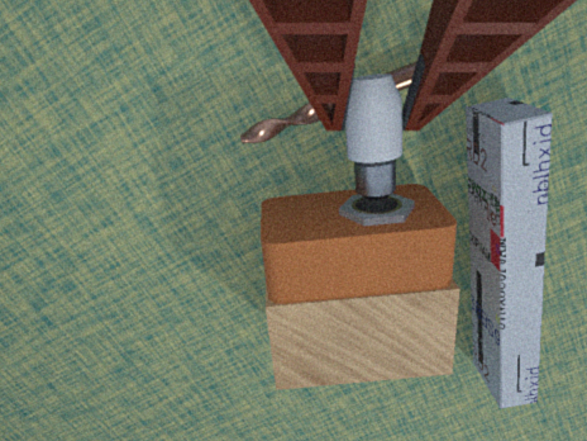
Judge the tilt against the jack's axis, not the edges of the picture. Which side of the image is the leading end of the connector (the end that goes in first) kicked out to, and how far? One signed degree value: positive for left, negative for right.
-1.5°
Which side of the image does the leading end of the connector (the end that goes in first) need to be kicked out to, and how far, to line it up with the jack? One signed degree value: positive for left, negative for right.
1.5°
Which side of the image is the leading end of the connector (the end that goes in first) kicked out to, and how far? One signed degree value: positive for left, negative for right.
-1.5°
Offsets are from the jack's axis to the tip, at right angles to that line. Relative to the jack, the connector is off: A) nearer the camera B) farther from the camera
B
